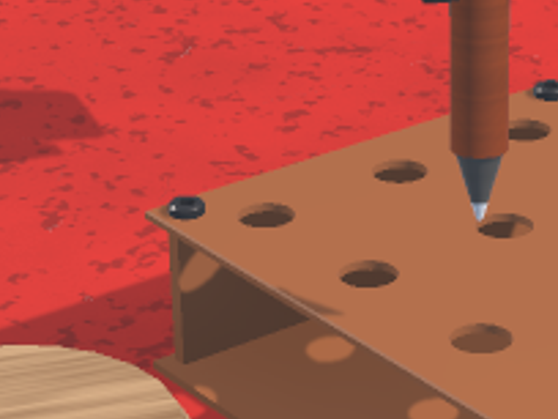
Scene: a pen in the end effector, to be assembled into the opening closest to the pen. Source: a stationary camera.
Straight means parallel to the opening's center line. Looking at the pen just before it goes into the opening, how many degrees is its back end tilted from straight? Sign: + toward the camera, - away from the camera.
-5°
